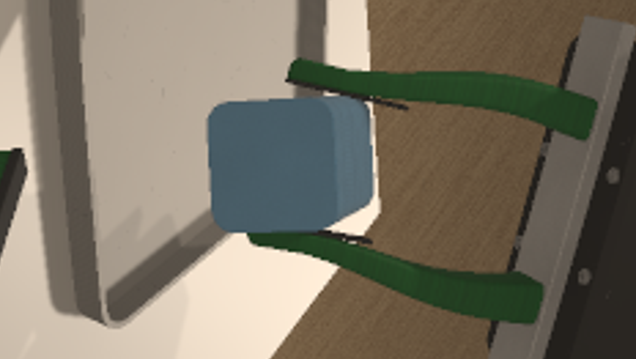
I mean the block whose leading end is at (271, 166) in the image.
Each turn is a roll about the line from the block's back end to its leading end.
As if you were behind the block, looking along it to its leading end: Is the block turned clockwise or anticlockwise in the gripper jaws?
clockwise
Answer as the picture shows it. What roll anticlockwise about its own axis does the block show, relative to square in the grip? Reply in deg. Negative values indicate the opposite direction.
18
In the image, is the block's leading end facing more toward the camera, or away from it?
toward
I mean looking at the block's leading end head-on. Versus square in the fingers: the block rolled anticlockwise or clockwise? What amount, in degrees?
anticlockwise, 18°
